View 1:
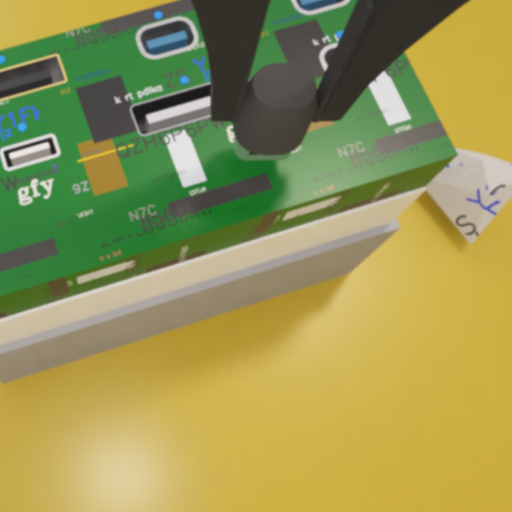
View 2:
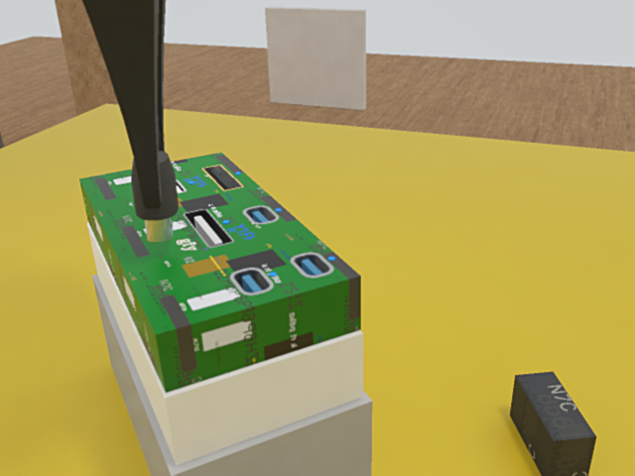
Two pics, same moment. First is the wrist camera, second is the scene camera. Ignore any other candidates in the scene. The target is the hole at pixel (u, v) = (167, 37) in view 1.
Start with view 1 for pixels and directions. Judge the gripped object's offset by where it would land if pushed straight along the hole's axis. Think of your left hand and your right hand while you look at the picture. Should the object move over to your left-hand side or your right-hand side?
It should move over to the left-hand side.

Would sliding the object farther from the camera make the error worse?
No

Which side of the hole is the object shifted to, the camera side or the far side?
The camera side, 27.0 mm.

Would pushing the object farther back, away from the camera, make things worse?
No

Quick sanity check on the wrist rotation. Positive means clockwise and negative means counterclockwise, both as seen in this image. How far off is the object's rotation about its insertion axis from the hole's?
18°

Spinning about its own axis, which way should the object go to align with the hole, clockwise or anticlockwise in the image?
It should go anticlockwise.
